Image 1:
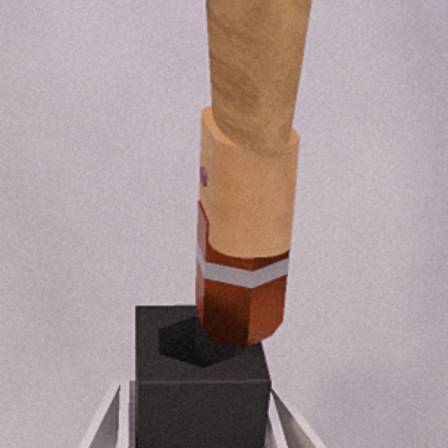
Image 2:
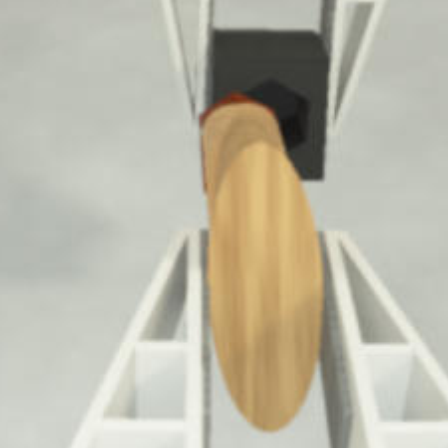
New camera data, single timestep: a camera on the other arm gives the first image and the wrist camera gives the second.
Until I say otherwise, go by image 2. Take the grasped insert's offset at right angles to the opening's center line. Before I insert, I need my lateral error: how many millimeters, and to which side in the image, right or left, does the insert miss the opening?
6.3 mm, left

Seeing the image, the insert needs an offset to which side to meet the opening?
The right

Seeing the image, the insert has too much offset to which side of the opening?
The left

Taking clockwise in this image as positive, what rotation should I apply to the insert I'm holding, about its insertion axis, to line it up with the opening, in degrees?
+5°

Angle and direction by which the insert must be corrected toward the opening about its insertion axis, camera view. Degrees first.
5° clockwise
